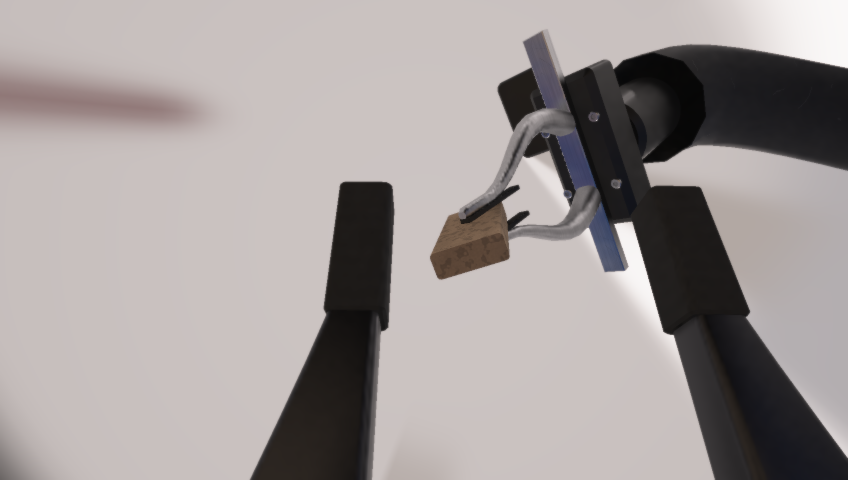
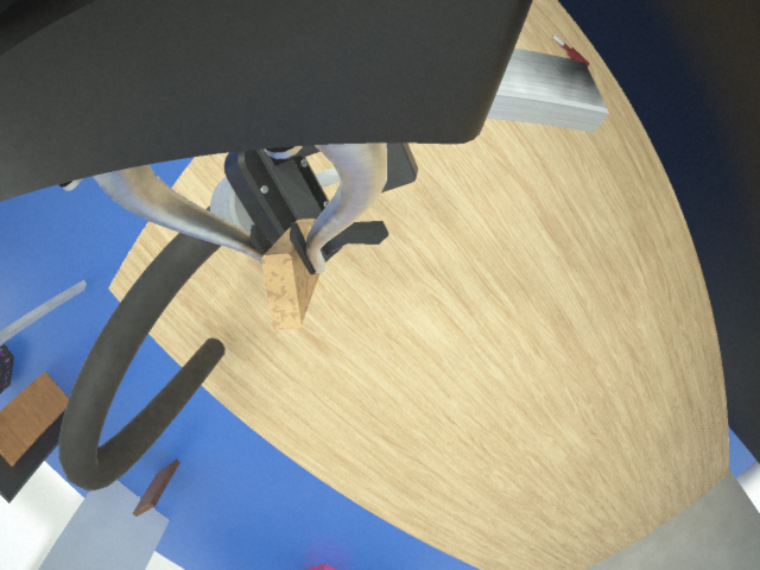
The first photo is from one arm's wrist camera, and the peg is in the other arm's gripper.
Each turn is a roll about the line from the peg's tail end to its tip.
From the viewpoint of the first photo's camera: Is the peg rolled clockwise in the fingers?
Yes

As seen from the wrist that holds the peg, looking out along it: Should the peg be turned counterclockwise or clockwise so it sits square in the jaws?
Clockwise

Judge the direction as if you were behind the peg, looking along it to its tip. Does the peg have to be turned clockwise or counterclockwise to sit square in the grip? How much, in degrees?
Clockwise, 3 degrees
